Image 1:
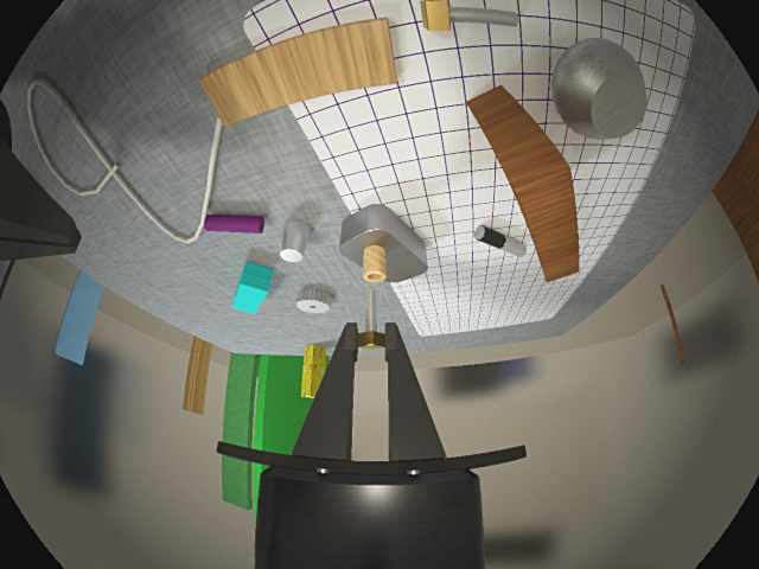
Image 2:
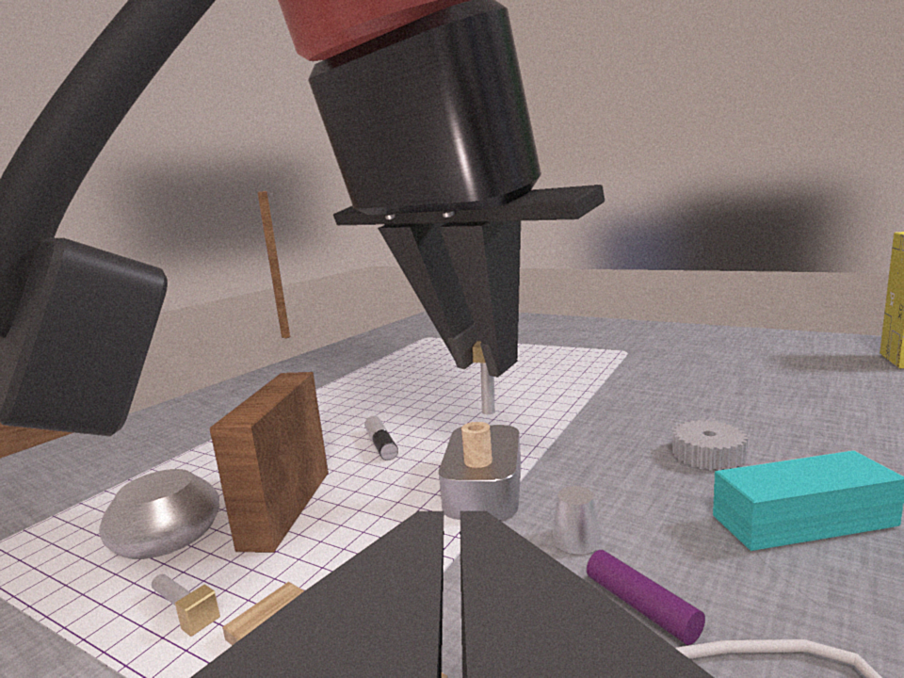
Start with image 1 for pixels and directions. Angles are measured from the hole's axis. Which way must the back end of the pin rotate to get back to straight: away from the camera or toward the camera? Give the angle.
Toward the camera, 5°
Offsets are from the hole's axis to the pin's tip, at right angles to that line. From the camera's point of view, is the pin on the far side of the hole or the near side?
The far side
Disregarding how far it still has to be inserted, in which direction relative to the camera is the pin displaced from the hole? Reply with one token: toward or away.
away
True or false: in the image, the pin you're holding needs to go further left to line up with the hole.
False
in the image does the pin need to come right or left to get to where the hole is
right
